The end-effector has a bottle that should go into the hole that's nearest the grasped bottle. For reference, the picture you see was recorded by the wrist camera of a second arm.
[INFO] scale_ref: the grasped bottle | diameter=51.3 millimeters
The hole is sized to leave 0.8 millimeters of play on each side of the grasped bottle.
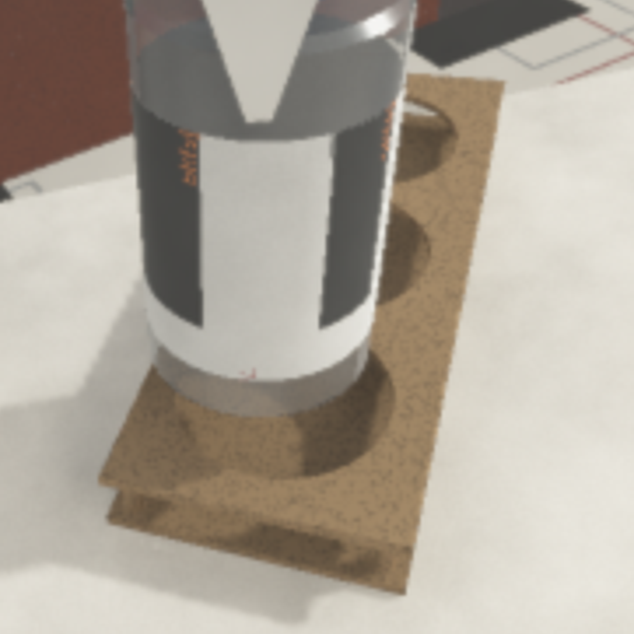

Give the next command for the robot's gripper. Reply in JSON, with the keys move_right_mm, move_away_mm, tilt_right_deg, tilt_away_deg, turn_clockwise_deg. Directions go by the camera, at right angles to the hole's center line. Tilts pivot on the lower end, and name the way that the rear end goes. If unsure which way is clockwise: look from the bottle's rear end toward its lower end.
{"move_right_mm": 5.8, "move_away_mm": -3.5, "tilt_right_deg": -3, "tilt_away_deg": -2, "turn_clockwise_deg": 0}
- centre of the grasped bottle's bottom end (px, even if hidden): [257, 343]
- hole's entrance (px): [282, 392]
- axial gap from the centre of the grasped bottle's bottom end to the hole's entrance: 13.5 mm
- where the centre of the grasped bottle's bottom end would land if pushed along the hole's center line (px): [258, 382]
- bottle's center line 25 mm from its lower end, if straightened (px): [254, 262]
